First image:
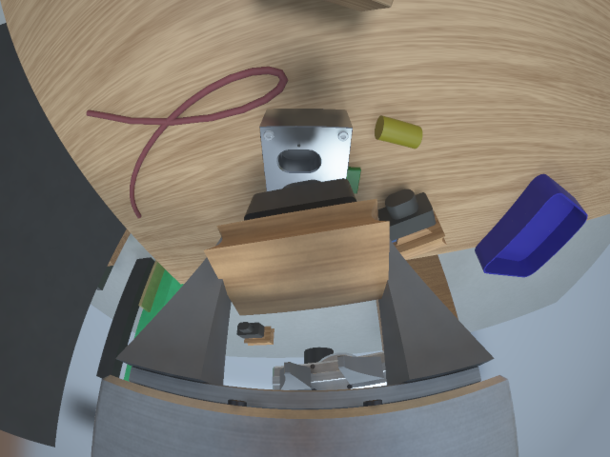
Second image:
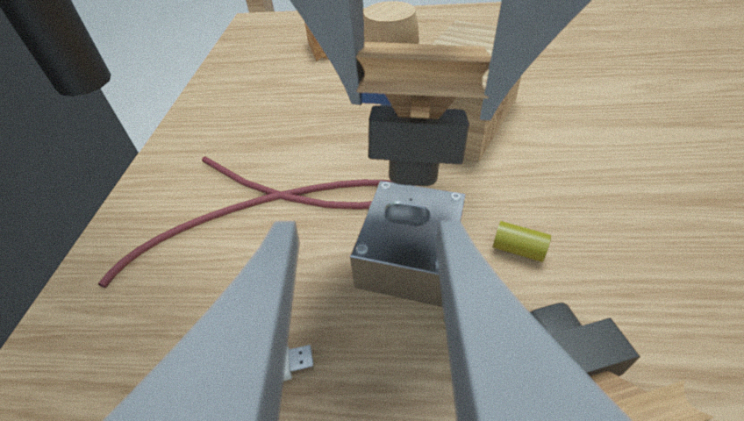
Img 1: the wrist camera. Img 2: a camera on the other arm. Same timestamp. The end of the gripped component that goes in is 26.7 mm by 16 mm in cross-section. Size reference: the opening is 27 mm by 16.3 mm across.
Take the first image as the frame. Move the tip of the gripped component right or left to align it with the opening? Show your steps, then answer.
Tip at (303, 193), opening at (299, 161)
Gap along the axis ≈ 30.3 mm
Pushed straight in, it lands at (304, 164)
Its miss has a component of 5.7 px right
Scale that way ≈ 1.56 px/mm
Offset = 5.7 / 1.56 = 3.7 mm
=> left

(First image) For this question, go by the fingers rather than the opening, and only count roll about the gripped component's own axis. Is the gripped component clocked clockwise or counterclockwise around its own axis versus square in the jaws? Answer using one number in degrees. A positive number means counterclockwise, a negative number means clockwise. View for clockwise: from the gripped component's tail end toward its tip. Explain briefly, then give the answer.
Across its tip, its midline runs from (281, 197) to (326, 190)
Square in the fingers, that would run from (281, 193) to (326, 194)
So it's rolled about 11° counterclockwise
=> 11

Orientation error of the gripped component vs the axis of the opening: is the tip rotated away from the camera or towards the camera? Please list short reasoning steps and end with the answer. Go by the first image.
If it were straight, the gripped component would be seen about 39° from end-on
It's seen about 25° from end-on
Its tail end leans 39 - 25 = 14° towards the camera, so its tip points away from the camera
=> away

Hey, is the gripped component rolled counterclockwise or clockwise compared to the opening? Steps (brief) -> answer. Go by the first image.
Across its tip, its midline runs from (281, 197) to (326, 190)
Matched to the opening, that would run from (281, 193) to (326, 194)
So it's rolled about 11° counterclockwise
=> counterclockwise

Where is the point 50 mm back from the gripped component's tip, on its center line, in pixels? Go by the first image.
(302, 249)

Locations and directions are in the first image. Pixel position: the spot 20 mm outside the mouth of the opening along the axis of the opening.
(298, 179)

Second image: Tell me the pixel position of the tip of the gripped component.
(412, 178)

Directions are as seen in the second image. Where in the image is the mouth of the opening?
(406, 213)

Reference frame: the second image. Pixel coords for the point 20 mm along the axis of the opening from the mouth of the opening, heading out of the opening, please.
(406, 189)

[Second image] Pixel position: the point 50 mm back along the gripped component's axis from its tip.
(420, 85)

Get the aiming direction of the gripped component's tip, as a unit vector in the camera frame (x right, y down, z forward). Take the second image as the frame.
[-0.02, 0.84, 0.55]

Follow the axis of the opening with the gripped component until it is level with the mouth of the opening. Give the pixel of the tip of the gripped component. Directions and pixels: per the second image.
(411, 216)

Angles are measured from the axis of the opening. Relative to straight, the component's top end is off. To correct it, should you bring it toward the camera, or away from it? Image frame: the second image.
toward

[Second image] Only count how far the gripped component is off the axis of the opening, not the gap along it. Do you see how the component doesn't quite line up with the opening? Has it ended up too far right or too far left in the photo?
It's ended up too far right.

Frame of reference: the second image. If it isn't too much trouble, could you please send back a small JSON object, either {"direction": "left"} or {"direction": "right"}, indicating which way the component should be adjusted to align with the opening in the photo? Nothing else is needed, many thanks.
{"direction": "left"}

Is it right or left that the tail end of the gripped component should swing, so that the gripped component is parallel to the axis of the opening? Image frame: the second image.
left

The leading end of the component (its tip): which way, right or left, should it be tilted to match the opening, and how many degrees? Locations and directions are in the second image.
Right, 3°
